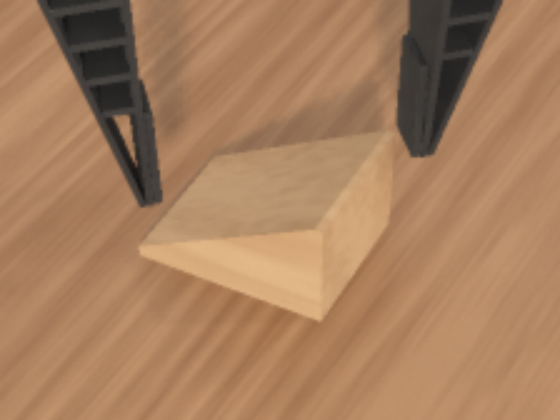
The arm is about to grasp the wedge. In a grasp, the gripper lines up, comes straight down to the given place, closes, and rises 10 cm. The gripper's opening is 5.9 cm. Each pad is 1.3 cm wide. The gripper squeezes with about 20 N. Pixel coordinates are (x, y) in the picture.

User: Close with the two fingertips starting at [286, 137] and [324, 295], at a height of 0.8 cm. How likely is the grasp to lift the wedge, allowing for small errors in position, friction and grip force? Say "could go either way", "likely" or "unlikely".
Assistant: could go either way
